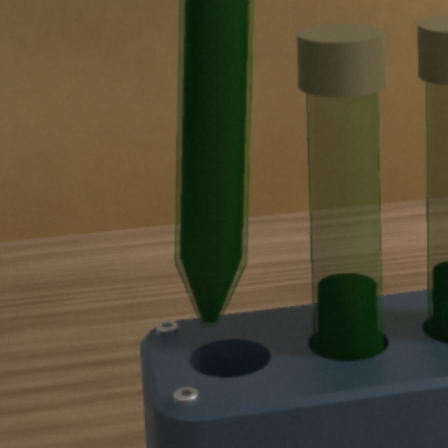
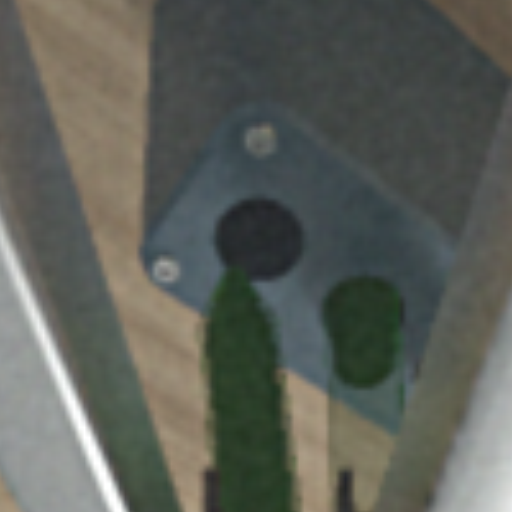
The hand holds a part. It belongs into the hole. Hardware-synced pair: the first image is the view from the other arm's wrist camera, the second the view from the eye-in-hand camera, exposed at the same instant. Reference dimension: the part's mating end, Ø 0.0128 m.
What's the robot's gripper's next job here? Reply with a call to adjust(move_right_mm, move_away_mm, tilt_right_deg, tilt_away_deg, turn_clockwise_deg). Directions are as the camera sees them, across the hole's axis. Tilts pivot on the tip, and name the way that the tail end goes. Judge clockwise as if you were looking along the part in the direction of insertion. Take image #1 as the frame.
adjust(3.4, 2.6, -4, -4, 0)
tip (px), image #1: x=209, y=324
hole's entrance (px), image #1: x=229, y=357
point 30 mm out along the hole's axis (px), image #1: x=222, y=199
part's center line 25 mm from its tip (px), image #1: x=212, y=186
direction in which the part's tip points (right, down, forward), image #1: [-0.03, 0.99, 0.14]
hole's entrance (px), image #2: x=259, y=241
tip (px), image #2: x=232, y=275
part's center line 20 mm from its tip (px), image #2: x=242, y=372
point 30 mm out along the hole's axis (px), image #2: x=258, y=385
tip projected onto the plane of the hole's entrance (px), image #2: x=232, y=238
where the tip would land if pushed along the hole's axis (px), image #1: x=211, y=365
